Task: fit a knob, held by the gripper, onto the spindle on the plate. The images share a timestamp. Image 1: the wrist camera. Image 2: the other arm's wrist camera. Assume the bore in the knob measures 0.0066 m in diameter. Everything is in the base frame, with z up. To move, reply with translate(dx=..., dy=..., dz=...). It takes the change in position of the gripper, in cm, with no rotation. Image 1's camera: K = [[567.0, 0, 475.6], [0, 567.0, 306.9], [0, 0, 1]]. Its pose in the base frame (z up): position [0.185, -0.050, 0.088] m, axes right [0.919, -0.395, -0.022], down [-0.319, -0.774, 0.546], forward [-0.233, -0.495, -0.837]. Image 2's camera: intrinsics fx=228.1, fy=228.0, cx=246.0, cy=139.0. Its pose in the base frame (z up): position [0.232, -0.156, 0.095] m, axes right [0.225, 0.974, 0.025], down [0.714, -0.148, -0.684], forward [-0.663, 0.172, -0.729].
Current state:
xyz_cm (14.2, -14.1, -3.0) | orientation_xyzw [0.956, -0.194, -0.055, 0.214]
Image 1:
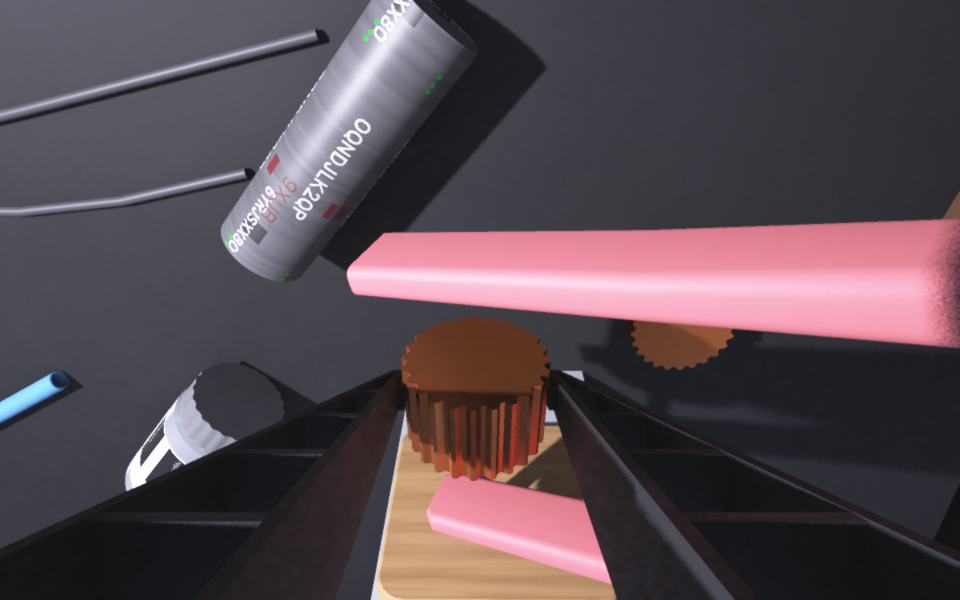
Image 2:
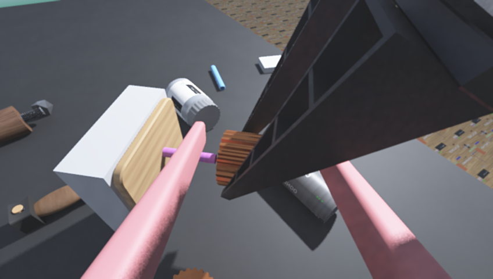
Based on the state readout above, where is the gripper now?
(14.2, -14.1, -3.0)
